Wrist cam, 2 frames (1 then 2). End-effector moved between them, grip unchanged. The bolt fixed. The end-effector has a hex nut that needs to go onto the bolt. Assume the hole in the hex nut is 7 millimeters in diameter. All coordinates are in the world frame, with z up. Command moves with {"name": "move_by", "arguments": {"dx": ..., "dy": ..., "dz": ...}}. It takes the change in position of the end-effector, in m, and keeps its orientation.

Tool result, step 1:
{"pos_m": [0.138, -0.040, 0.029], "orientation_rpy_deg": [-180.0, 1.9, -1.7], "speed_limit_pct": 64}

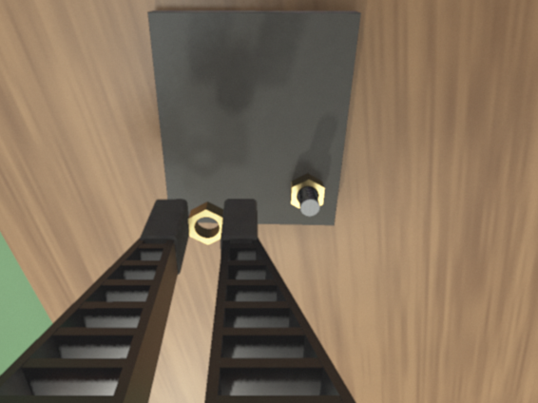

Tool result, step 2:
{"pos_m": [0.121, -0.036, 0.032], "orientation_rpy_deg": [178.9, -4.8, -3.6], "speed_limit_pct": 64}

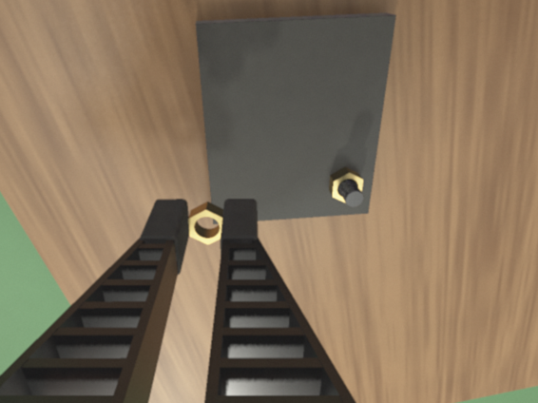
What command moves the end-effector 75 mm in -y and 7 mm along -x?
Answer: {"name": "move_by", "arguments": {"dx": -0.007, "dy": -0.075, "dz": 0.000}}
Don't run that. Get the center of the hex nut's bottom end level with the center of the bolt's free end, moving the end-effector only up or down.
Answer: {"name": "move_by", "arguments": {"dx": 0.000, "dy": 0.000, "dz": -0.009}}
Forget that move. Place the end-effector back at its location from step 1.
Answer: {"name": "move_by", "arguments": {"dx": 0.017, "dy": -0.004, "dz": -0.003}}
